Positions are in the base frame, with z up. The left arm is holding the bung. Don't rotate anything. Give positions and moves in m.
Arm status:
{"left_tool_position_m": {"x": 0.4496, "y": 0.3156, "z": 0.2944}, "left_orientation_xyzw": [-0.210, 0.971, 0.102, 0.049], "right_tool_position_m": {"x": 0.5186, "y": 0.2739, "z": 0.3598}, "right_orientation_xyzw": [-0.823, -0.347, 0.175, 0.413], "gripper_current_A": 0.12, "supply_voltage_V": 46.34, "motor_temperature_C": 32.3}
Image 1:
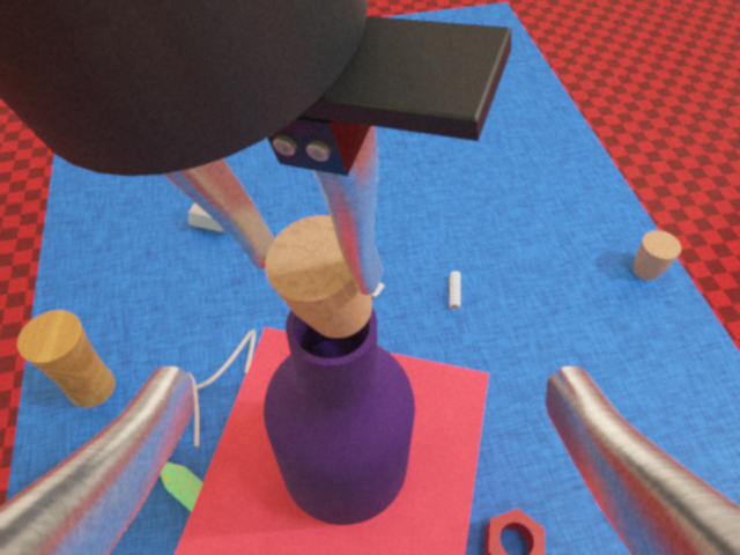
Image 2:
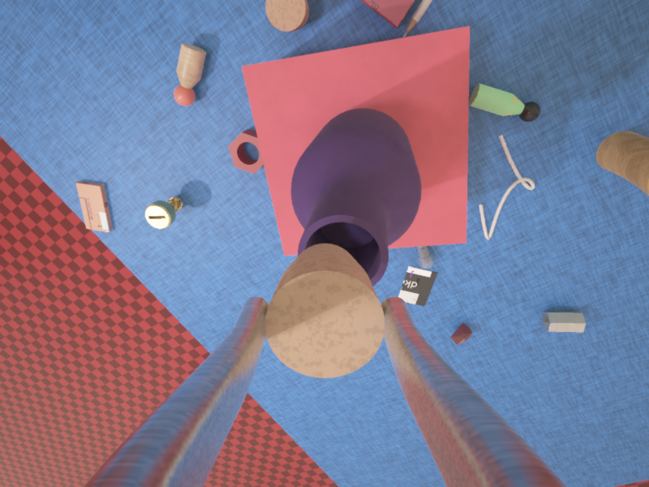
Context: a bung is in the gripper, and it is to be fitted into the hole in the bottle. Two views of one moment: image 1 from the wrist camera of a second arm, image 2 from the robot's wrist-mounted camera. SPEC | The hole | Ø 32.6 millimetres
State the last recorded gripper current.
0.12 A
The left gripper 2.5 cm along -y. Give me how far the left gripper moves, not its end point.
{"x": 0.0000, "y": -0.0250, "z": 0.0000}
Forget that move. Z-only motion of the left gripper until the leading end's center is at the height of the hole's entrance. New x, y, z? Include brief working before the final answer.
Now at {"x": 0.4496, "y": 0.3156, "z": 0.2944}
Move by {"x": 0.0000, "y": 0.0000, "z": -0.0165}
x: 0.4496 + 0.0000 = 0.4496
y: 0.3156 + 0.0000 = 0.3156
z: 0.2944 - 0.0165 = 0.2779
Answer: {"x": 0.4496, "y": 0.3156, "z": 0.2779}
